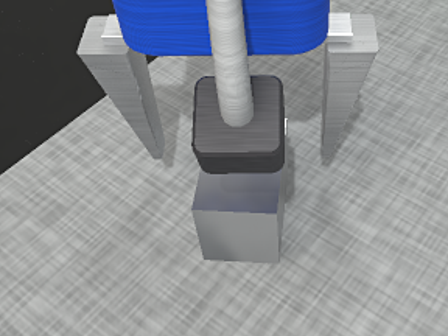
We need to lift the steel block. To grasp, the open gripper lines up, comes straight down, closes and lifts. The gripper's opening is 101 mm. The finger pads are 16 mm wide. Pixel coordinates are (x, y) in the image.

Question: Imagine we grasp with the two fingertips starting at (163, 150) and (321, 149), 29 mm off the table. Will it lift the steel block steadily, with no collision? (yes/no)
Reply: no
